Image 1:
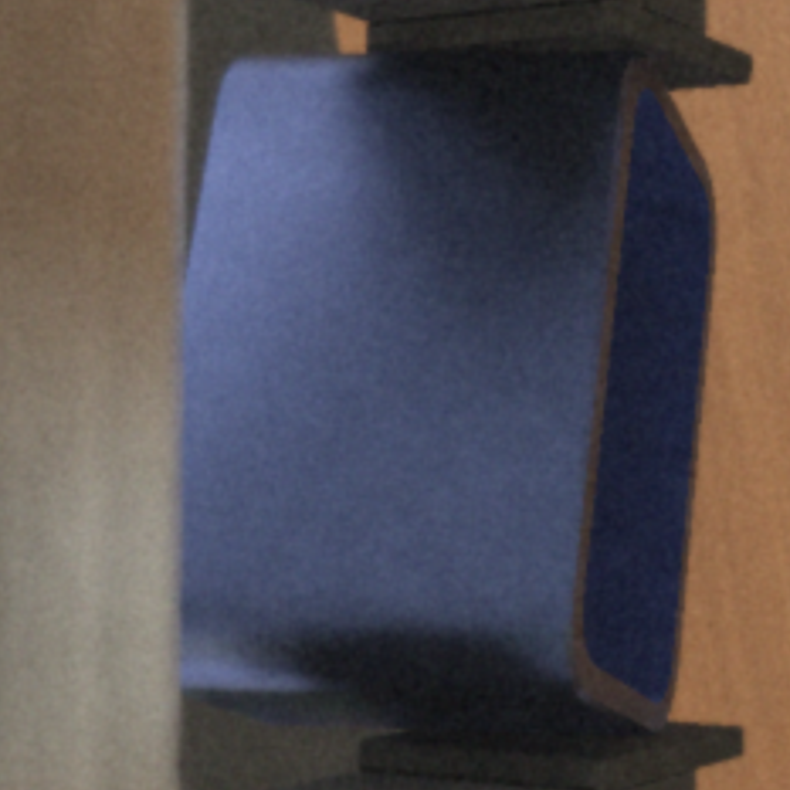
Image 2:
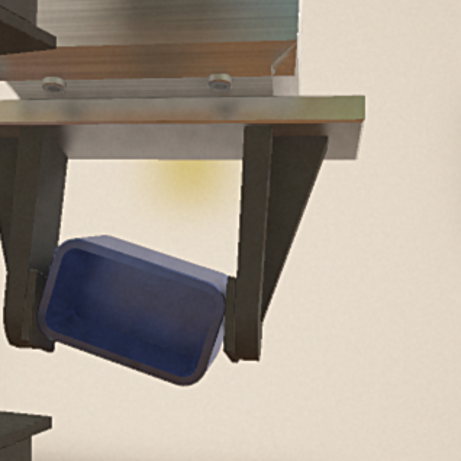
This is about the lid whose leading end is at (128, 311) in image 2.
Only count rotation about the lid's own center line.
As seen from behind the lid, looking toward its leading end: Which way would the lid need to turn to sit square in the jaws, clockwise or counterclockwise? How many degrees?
Clockwise, 17°
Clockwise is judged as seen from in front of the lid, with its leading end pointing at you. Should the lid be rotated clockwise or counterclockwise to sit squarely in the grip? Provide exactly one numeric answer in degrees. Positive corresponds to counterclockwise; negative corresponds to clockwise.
+17
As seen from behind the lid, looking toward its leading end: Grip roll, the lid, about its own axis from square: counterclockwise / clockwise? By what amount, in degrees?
Counterclockwise, 17°
